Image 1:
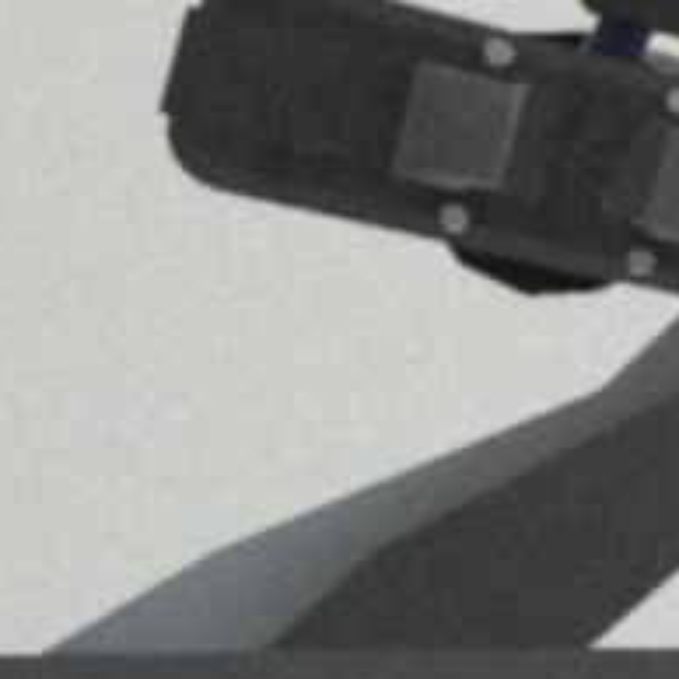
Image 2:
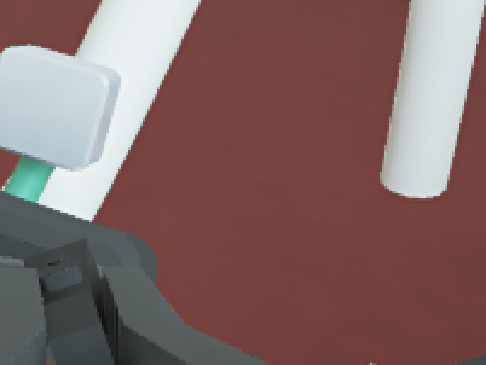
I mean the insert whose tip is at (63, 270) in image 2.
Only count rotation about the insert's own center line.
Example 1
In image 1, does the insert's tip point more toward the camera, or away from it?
toward
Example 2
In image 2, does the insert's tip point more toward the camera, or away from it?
away
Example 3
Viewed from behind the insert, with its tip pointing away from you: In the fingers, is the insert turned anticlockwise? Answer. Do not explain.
yes
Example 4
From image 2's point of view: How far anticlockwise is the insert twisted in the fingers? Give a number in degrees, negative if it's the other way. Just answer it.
19
